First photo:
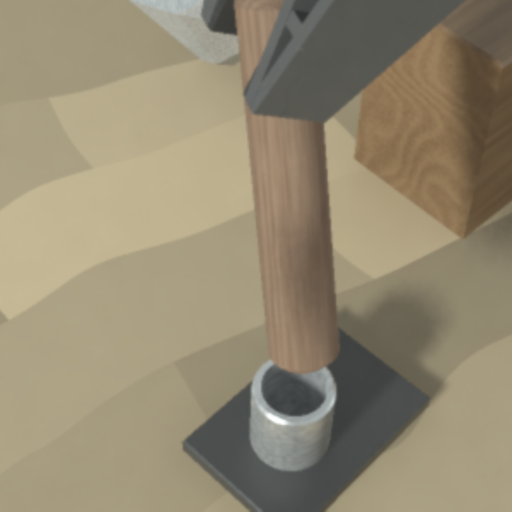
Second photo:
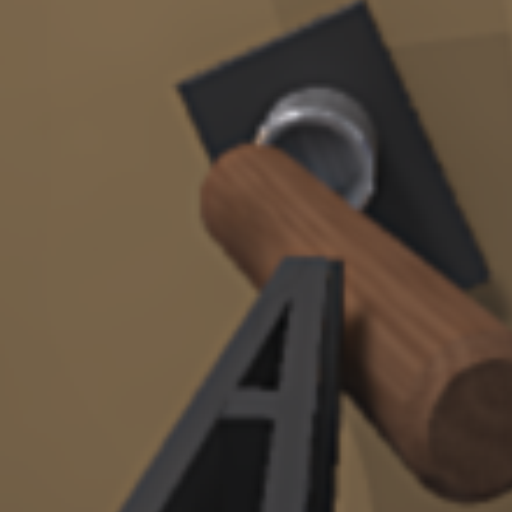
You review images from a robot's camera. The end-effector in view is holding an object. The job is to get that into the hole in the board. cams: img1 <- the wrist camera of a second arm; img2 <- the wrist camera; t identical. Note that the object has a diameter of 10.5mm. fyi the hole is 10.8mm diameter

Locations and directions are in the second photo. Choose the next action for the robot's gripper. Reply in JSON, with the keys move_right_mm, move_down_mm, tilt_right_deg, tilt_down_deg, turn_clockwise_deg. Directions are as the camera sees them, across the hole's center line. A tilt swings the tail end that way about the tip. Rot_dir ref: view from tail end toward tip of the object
{"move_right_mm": 5.0, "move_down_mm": 1.3, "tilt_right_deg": -21, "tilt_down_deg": -1, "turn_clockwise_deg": 0}
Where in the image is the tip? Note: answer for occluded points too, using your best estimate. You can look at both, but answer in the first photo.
[304, 357]
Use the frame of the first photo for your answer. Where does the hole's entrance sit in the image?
[294, 387]
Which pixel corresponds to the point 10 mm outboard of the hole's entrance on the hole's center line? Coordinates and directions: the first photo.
[297, 350]
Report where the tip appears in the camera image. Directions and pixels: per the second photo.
[249, 195]
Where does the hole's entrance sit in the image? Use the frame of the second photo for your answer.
[310, 173]
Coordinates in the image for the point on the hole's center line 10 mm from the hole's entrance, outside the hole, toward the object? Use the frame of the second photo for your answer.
[304, 195]
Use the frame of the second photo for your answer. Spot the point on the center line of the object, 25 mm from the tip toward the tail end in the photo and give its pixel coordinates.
[326, 270]
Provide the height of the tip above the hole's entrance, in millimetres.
15.6
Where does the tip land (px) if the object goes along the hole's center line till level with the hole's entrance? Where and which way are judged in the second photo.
[264, 160]
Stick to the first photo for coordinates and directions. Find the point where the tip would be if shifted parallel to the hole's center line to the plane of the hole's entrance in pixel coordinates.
[298, 415]
